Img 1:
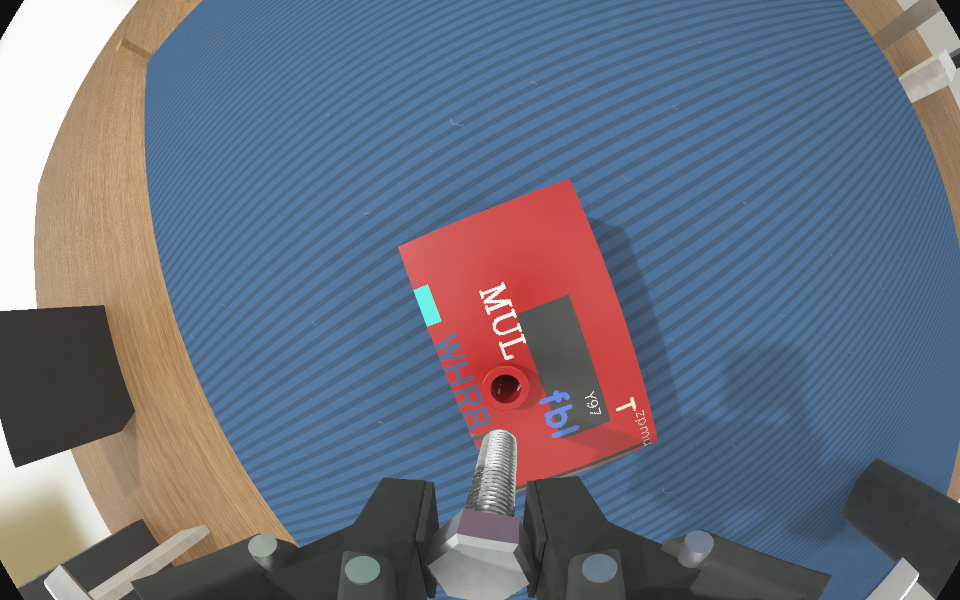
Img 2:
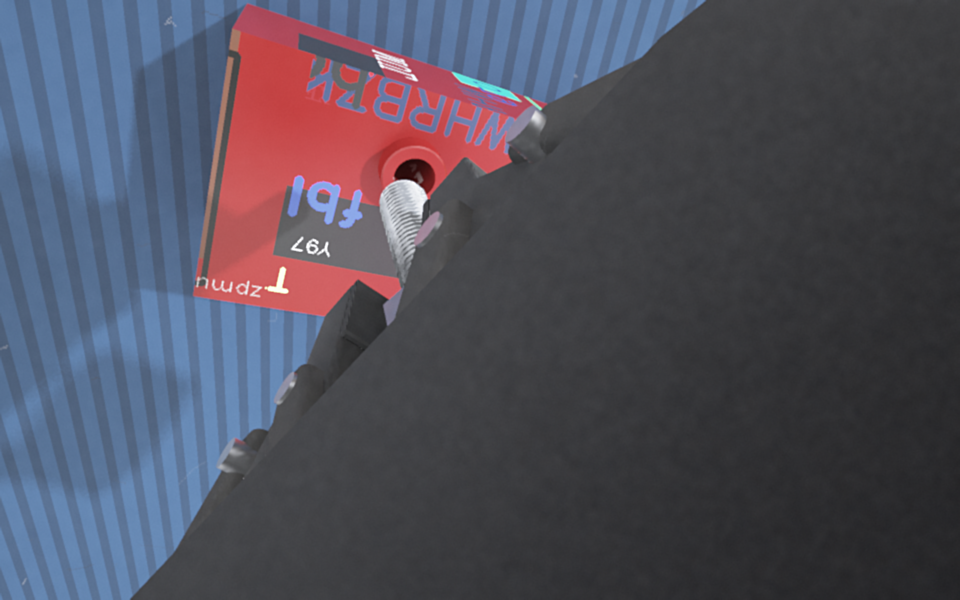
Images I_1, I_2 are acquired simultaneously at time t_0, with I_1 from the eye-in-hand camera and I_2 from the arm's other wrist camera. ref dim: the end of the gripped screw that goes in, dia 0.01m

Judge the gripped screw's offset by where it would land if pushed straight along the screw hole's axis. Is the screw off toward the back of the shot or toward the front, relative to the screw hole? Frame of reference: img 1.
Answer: Toward the back
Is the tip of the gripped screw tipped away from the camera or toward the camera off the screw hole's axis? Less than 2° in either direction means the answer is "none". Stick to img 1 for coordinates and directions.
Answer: none
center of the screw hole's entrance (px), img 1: [505, 389]
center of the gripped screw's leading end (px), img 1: [499, 444]
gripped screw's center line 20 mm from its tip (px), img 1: [494, 481]
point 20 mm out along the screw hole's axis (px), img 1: [502, 408]
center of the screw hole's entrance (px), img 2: [414, 178]
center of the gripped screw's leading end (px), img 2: [402, 201]
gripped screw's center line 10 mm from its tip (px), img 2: [410, 222]
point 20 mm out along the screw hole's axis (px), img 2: [428, 211]
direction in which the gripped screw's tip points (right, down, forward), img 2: [-0.24, -0.53, 0.81]
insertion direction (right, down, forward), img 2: [-0.24, -0.53, 0.81]
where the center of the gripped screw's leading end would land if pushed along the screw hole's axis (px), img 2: [387, 158]
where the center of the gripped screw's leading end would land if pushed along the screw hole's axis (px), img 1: [504, 411]
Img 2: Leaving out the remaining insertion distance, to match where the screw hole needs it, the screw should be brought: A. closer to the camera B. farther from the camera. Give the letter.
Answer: B
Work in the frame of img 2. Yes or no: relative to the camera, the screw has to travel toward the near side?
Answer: No
